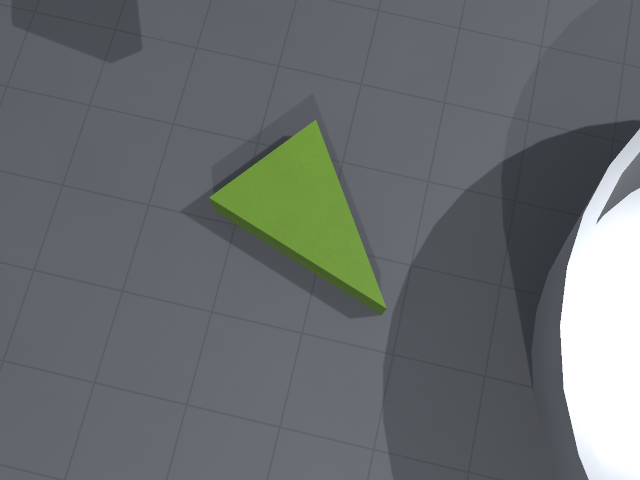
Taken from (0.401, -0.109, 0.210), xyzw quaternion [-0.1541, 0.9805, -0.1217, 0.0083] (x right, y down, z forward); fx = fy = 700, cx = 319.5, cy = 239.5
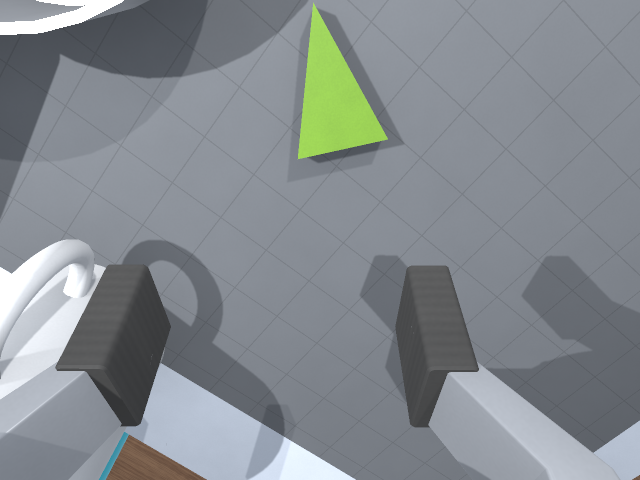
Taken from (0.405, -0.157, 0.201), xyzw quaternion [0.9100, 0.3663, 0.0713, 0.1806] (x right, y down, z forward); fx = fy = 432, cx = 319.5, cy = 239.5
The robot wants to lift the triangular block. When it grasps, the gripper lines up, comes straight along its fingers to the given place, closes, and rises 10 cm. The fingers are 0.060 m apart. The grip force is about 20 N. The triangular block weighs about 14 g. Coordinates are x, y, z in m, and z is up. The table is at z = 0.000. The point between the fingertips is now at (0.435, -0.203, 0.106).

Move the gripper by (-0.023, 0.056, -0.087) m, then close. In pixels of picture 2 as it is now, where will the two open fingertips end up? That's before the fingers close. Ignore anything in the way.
(275, 56) and (430, 56)

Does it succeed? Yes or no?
No
